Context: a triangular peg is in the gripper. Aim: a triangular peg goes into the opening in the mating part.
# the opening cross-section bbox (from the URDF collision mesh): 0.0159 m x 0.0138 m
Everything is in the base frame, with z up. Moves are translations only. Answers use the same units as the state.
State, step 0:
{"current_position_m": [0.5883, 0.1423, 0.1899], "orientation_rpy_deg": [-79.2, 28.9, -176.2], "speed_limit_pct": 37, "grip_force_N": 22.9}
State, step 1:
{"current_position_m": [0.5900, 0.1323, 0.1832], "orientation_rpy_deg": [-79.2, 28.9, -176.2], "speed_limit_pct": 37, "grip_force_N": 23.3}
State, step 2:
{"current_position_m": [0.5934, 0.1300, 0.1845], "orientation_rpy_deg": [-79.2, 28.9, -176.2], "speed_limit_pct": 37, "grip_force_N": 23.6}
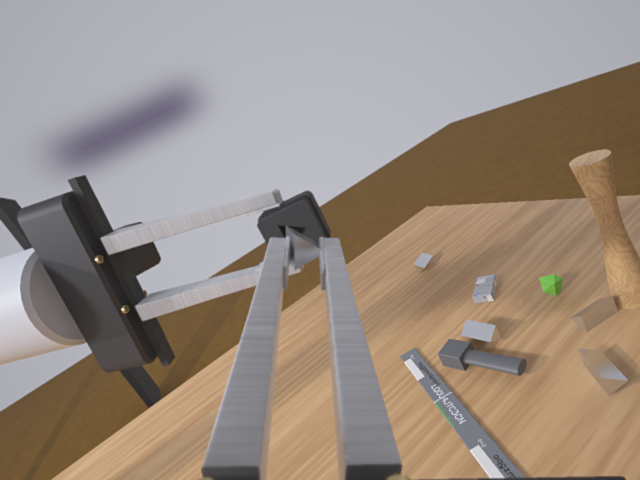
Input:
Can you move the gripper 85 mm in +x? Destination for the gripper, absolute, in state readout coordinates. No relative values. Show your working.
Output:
Now at [0.5934, 0.1300, 0.1845]
Move by [0.0850, 0.0000, 0.0000]
x: 0.5934 + 0.0850 = 0.6784
y: 0.1300 + 0.0000 = 0.1300
z: 0.1845 + 0.0000 = 0.1845
So: [0.6784, 0.1300, 0.1845]
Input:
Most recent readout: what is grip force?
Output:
23.6 N
